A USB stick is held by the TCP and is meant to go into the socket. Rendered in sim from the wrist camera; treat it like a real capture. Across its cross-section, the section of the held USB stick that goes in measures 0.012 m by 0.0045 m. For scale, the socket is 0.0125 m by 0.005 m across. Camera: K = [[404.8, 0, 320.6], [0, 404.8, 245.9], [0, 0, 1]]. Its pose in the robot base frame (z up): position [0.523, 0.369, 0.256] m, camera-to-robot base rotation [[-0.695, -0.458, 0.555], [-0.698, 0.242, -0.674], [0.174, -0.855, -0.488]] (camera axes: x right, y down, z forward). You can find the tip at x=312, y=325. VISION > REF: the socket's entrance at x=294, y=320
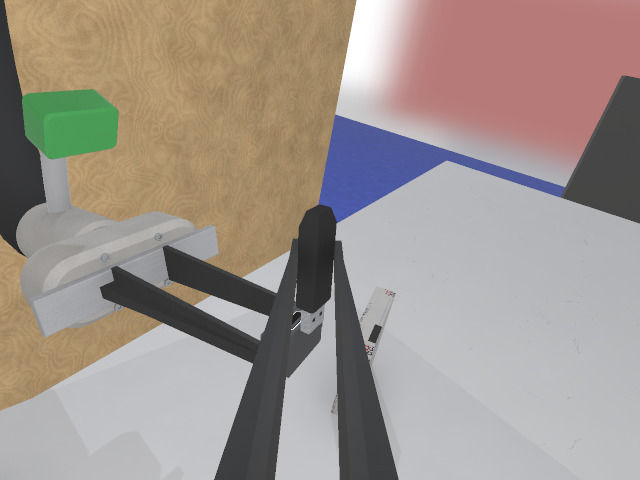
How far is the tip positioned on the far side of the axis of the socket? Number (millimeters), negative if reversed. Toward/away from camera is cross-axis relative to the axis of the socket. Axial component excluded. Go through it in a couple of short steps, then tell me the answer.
Tip at x=312, y=325, socket at x=294, y=320
Gap along the axis ≈ 0.2 mm
Pushed straight in, it lands at x=312, y=326
Its miss has a component of 5.5 px toward the camera
Scale that way ≈ 1.43 px/mm
Offset = 5.5 / 1.43 = 3.8 mm
Answer: -3.8
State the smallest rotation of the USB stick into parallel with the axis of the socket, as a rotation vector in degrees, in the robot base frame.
[0, 0, 0]
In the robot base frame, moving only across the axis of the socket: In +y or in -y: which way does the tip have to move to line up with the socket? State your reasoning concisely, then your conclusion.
Move right ≈ -7.7 mm, along [-0.69, -0.71, 0.12]
Move away from the camera ≈ 3.8 mm, along [0.71, -0.70, -0.05]
y: -7.7 × -0.71 + 3.8 × -0.7 = 2.8 mm
Answer: +y
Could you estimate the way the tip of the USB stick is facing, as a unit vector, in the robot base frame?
[-0.12, -0.04, -0.99]
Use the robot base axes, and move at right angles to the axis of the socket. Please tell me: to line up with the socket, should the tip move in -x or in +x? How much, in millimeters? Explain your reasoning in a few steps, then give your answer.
Move right ≈ -7.7 mm, along [-0.69, -0.71, 0.12]
Move away from the camera ≈ 3.8 mm, along [0.71, -0.70, -0.05]
x: -7.7 × -0.69 + 3.8 × 0.71 = 8.0 mm
Answer: +x, 8.0 mm
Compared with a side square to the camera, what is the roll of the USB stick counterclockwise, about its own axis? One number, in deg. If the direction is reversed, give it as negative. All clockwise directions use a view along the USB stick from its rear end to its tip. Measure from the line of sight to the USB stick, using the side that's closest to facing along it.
-31
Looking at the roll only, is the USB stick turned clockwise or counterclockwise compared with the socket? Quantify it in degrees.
Clockwise, 3 degrees
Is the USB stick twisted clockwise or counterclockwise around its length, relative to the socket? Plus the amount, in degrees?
Clockwise, 3 degrees
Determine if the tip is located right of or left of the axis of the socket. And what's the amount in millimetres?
Right, 7.7 mm
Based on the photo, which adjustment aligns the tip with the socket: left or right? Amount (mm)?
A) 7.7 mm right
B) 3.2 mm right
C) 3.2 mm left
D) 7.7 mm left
D
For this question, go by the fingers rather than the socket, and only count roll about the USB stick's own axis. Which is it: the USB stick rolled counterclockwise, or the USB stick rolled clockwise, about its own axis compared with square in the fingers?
Clockwise
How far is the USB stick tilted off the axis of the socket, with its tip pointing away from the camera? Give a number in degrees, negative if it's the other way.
-1
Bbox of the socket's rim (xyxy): [282, 311, 306, 329]
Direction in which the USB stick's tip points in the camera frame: [-0.06, 0.89, 0.44]
